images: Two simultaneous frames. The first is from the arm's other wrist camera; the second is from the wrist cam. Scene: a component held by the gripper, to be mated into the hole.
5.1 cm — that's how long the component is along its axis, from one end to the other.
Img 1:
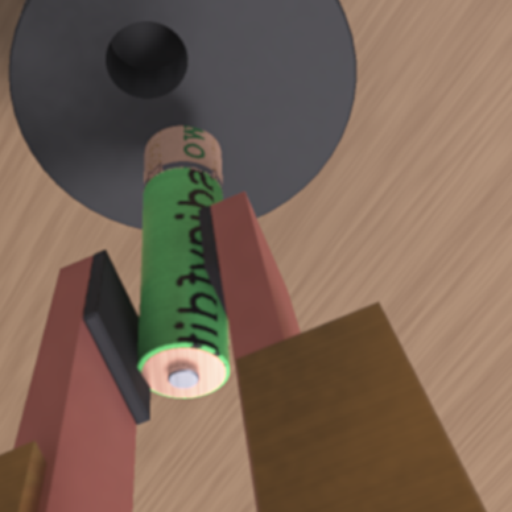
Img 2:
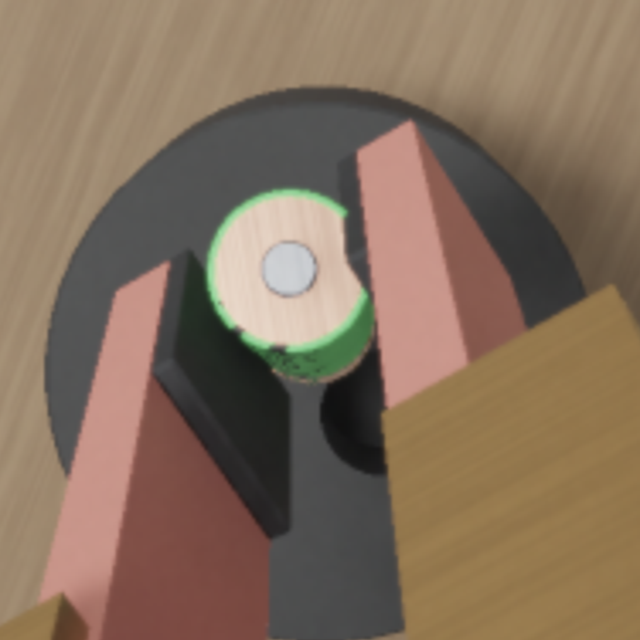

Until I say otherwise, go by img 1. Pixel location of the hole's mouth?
x=146, y=60
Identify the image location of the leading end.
x=182, y=153
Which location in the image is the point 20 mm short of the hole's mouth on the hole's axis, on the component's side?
x=144, y=104
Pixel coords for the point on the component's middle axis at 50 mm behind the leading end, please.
x=183, y=373
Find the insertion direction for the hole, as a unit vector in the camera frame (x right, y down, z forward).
[-0.02, -0.50, 0.86]
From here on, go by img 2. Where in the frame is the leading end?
x=312, y=321
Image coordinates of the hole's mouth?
x=384, y=413
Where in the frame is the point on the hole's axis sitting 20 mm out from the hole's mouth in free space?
x=390, y=455
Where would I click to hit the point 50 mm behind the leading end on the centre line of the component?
x=289, y=270
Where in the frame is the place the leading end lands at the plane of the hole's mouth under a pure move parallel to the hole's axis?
x=313, y=305
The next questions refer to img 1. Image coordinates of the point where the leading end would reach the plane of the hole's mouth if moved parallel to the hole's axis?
x=182, y=128
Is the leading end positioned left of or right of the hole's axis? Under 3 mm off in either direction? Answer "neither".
Right
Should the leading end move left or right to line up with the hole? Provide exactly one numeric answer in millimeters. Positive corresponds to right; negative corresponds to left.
-6.9
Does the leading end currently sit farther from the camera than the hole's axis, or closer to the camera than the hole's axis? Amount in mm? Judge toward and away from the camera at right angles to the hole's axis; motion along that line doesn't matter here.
Farther, 14.2 mm
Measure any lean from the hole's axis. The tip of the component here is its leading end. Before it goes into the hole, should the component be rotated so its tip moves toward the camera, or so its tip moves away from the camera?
It should be rotated so its tip moves away from the camera.
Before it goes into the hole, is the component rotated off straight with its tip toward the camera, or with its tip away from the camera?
It's rotated with its tip toward the camera.
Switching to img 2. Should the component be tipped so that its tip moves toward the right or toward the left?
Its tip should move toward the left.
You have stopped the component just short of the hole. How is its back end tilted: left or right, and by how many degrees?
Left, 1.6°
